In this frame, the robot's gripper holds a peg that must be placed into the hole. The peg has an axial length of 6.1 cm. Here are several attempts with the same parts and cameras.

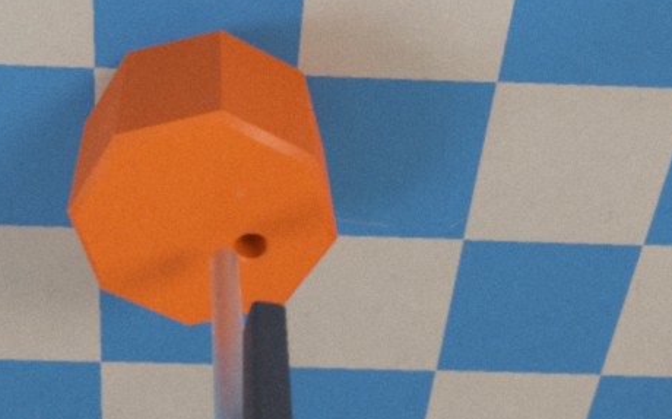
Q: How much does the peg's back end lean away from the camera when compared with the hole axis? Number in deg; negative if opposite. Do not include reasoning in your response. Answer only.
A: -18
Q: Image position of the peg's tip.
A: (224,260)
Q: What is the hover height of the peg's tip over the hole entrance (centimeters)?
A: 0.6 cm

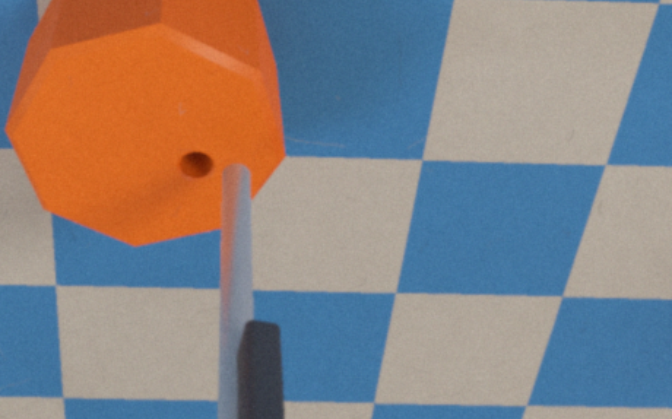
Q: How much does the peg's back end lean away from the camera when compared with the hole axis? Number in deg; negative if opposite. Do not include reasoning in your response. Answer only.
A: -4
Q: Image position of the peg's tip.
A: (236,175)
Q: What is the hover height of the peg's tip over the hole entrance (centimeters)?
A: 0.7 cm

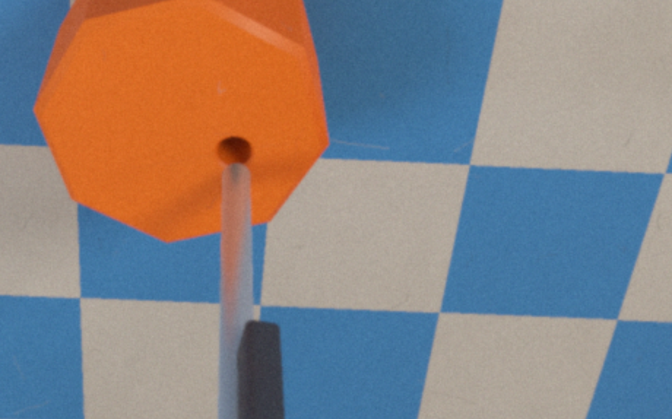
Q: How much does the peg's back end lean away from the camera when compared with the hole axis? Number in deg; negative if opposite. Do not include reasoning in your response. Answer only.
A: 0
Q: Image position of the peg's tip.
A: (236,175)
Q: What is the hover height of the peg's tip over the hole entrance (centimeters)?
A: 0.0 cm

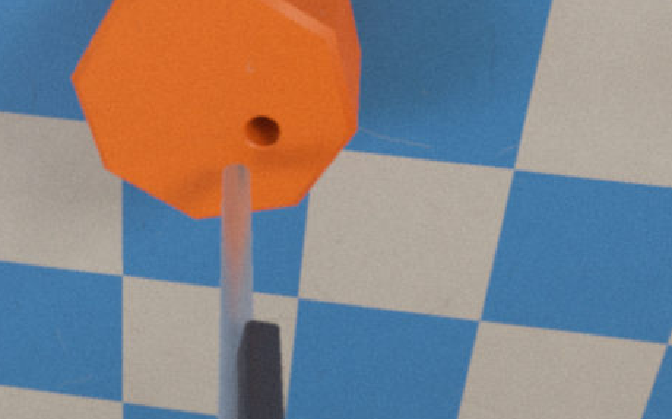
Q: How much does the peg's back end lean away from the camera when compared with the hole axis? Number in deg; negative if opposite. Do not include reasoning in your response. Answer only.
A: 0
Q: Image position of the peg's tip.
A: (236,175)
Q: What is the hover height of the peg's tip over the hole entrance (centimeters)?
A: 0.4 cm

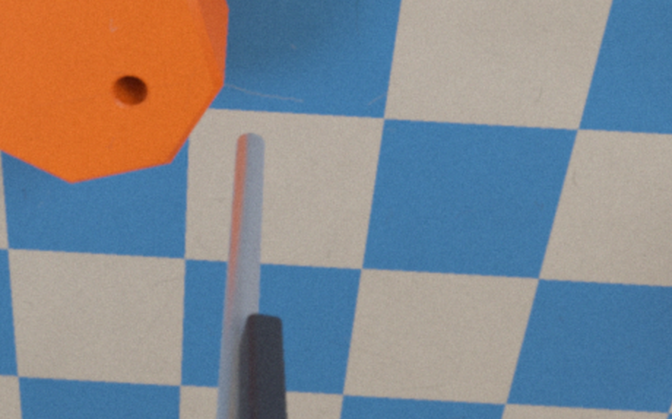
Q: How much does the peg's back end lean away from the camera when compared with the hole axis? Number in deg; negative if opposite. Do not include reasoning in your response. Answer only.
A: 7
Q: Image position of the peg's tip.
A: (250,144)
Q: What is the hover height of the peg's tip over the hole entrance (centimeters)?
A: 0.7 cm

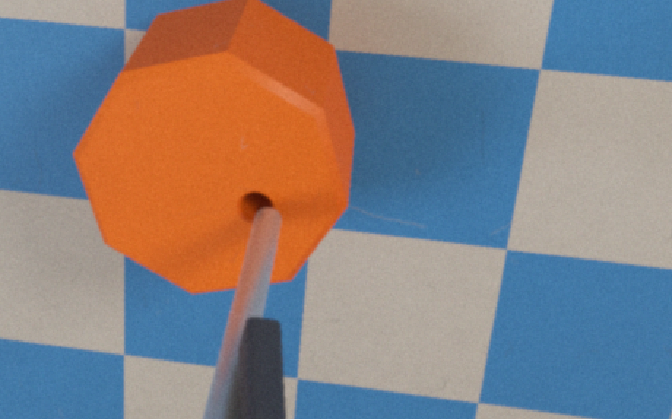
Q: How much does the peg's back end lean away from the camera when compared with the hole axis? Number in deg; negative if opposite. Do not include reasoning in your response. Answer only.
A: -5
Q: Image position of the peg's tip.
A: (268,220)
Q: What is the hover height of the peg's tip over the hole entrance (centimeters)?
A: 0.3 cm

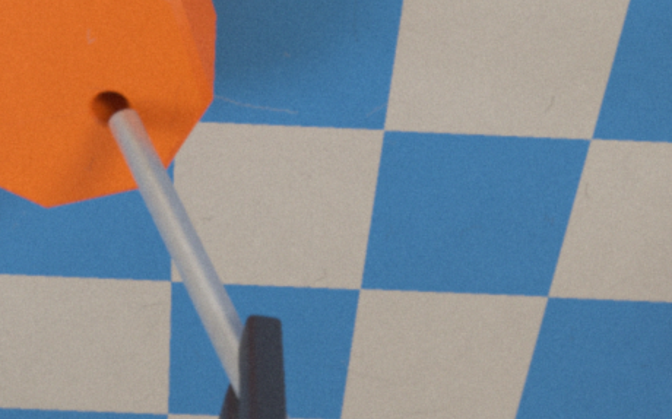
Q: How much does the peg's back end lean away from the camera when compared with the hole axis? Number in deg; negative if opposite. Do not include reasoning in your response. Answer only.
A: 17
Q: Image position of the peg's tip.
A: (123,119)
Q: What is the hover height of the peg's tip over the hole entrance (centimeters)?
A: 0.1 cm

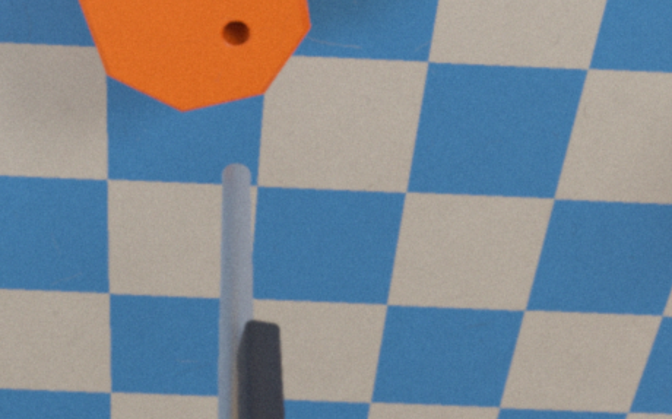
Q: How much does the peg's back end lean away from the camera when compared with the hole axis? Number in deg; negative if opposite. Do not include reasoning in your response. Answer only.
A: 0
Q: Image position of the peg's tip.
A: (236,175)
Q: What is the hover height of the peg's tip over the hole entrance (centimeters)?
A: 4.5 cm
